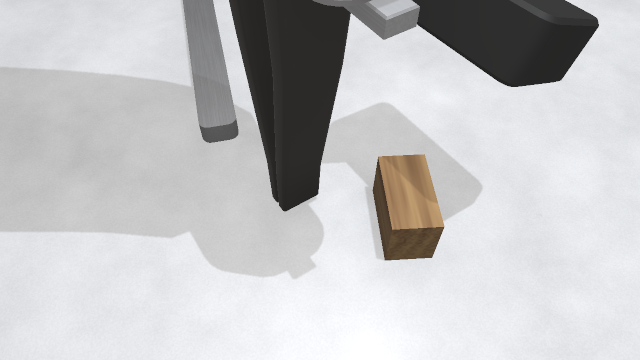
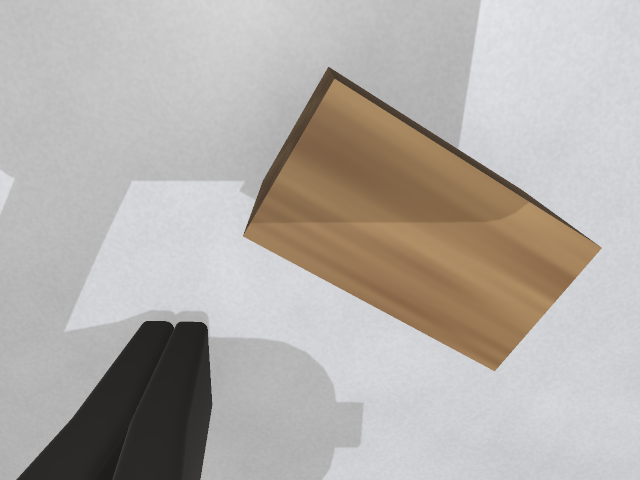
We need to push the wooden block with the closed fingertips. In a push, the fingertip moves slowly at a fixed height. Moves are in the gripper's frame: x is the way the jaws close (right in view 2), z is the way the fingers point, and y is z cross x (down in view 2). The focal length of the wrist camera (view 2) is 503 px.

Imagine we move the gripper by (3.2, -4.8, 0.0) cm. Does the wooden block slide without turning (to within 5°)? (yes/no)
no

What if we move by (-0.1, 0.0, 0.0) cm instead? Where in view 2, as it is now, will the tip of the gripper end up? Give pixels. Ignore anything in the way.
(174, 367)

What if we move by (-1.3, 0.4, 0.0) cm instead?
(110, 382)
